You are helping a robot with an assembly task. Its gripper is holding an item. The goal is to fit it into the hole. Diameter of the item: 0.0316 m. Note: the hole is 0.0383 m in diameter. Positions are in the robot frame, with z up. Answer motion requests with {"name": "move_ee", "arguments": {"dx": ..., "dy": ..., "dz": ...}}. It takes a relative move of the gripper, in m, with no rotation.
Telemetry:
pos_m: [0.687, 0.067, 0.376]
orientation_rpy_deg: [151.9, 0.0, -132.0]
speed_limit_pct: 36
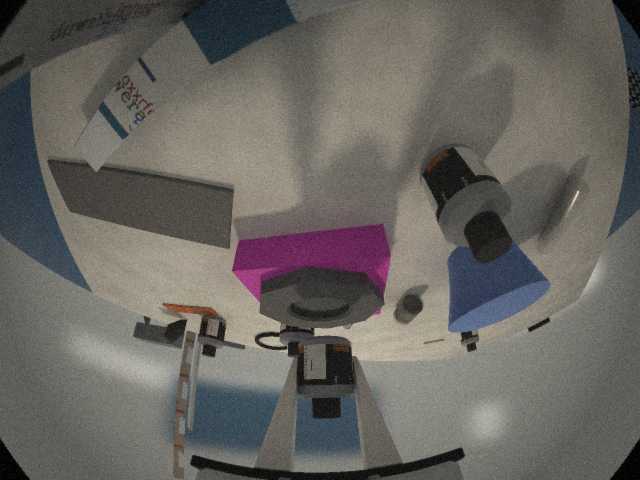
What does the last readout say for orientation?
[151.9, 0.0, -132.0]
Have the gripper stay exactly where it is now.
{"name": "move_ee", "arguments": {"dx": 0.000, "dy": 0.000, "dz": 0.000}}
